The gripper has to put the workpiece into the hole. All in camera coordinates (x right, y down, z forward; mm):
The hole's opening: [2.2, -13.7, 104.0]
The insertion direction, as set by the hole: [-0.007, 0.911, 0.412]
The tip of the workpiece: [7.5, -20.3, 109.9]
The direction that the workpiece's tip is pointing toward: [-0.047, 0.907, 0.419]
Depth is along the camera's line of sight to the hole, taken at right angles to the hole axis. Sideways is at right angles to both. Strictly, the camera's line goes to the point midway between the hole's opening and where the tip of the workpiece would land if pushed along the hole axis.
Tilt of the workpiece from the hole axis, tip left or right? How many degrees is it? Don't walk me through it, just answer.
2.3° left
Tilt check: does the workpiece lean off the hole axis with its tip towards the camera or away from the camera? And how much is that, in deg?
0.4° away
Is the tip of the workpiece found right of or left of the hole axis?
Right
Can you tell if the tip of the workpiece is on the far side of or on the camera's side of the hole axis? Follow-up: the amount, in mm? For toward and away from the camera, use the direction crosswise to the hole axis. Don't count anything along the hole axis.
8.4 mm to the far side
